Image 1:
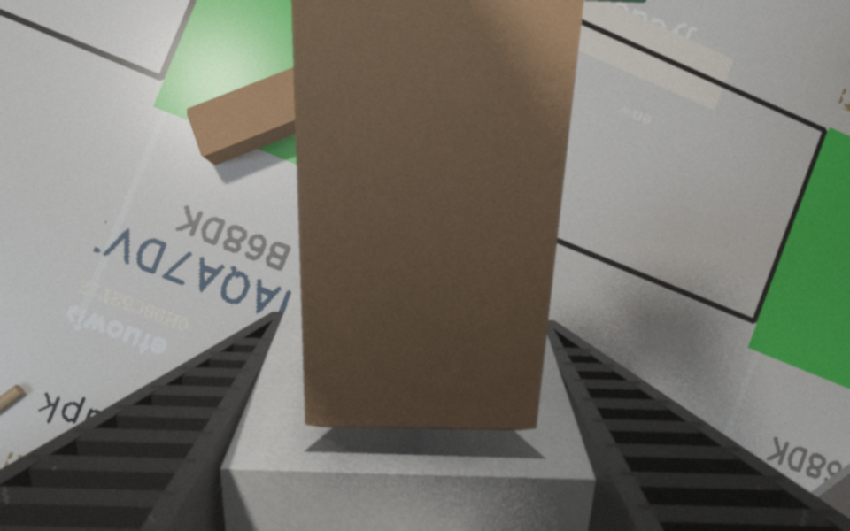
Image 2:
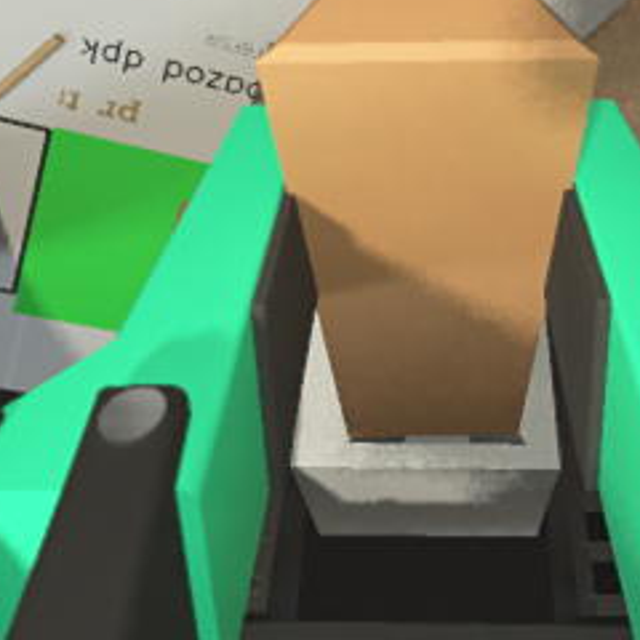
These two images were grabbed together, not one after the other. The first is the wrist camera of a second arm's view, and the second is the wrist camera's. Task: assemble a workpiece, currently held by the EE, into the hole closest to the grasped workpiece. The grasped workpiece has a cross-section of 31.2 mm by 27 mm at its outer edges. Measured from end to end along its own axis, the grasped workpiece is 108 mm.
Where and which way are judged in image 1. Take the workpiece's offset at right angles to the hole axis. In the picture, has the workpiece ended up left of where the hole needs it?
Yes

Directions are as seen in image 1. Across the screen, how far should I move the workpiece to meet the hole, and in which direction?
0.9 mm to the right

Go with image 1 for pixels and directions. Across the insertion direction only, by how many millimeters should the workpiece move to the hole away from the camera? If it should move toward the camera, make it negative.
+0.6 mm
